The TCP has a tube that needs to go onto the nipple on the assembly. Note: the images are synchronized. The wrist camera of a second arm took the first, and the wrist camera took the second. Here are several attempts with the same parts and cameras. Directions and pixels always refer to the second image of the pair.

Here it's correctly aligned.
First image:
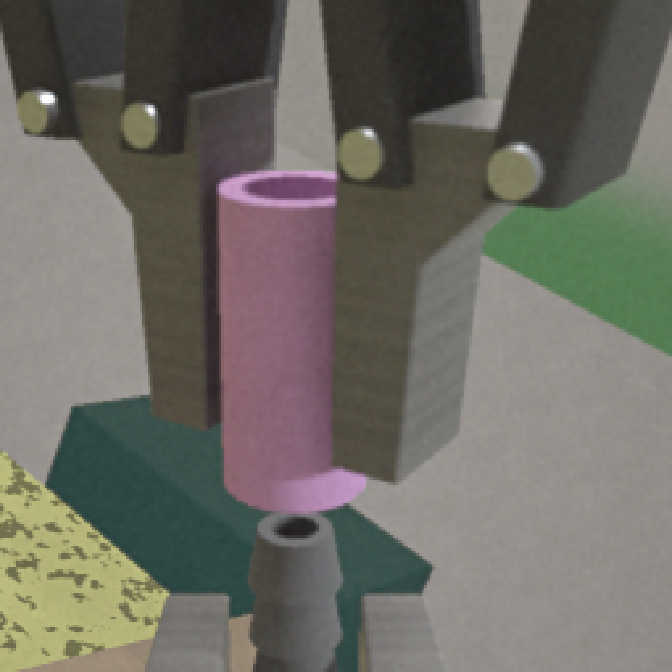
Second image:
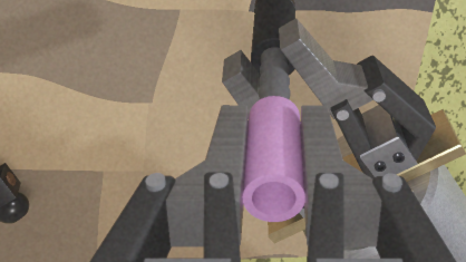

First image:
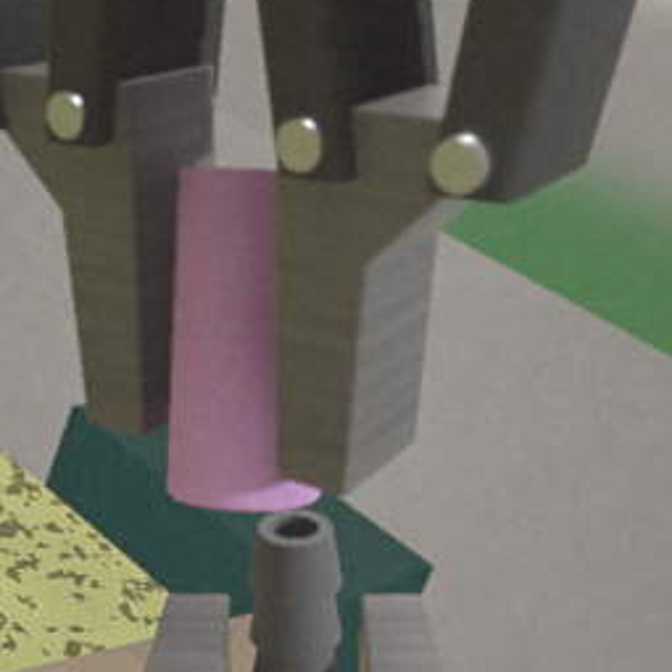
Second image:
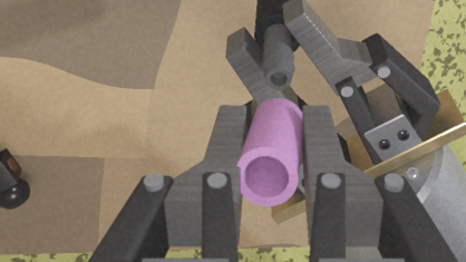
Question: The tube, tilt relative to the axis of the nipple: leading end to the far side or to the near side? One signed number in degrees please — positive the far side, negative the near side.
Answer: 14

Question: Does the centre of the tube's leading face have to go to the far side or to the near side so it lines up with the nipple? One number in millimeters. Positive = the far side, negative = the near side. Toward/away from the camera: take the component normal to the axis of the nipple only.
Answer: -10.3

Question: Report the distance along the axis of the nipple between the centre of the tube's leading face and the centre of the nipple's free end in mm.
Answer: 8.9 mm

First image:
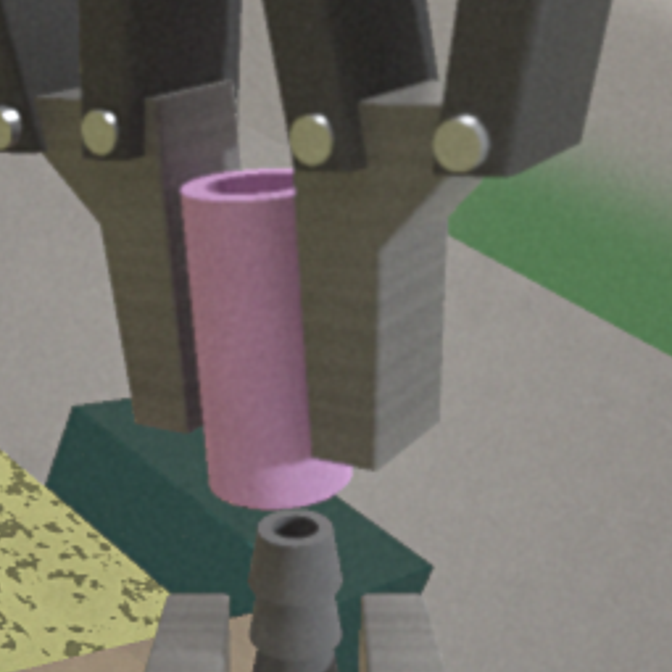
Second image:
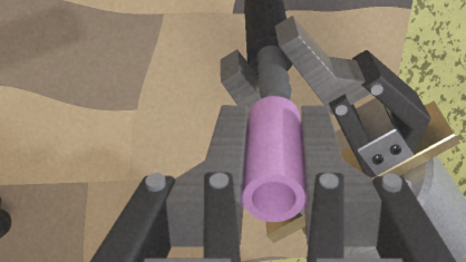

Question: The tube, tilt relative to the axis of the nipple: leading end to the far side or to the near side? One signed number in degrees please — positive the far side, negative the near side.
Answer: 0

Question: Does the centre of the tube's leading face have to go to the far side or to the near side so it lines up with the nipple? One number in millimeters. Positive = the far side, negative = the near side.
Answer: -0.8

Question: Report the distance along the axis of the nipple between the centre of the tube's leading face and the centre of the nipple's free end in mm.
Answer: 6.3 mm
